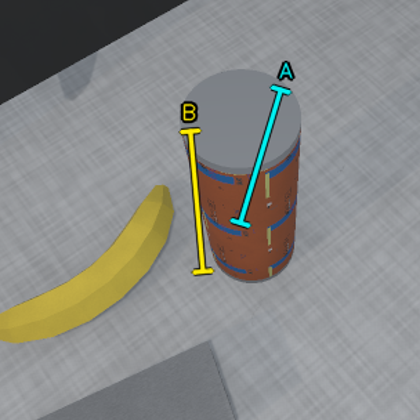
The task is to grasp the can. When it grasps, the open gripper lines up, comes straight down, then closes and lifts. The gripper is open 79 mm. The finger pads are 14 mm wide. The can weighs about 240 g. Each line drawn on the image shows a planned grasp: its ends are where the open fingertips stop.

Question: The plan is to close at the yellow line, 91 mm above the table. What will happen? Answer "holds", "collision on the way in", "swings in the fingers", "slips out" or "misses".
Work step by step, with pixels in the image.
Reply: Open fingertips: (190, 131) and (202, 271)
Way in: clear.
The fingers overlap it by 43 mm from their tips.
They meet a corner or a slope.
That's too steep for friction to hold.
Answer: slips out
